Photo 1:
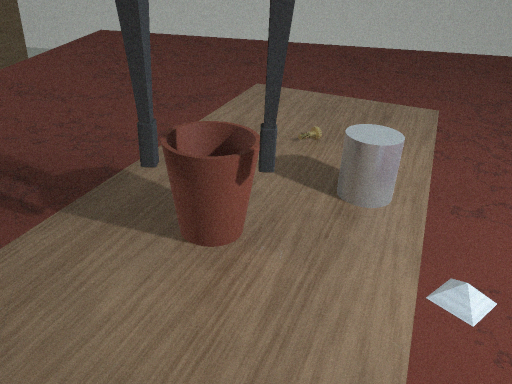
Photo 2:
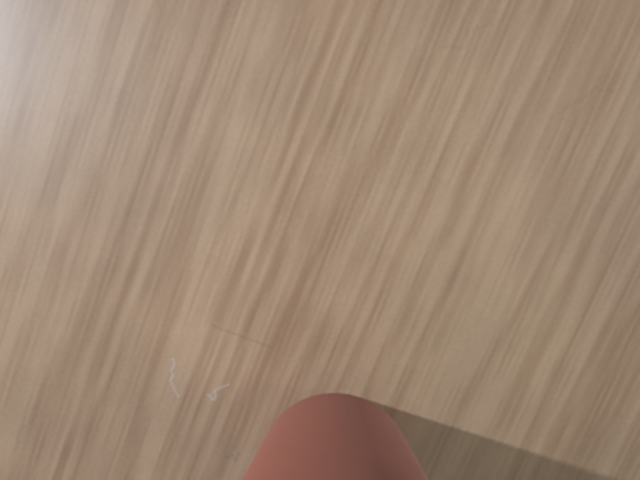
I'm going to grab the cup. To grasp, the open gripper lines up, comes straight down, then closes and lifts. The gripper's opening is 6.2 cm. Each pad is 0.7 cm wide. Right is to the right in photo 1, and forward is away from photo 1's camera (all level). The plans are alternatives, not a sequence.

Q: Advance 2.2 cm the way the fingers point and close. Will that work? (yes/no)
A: no

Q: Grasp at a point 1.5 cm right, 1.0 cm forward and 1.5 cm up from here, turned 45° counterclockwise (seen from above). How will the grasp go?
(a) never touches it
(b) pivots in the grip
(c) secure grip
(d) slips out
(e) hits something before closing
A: a
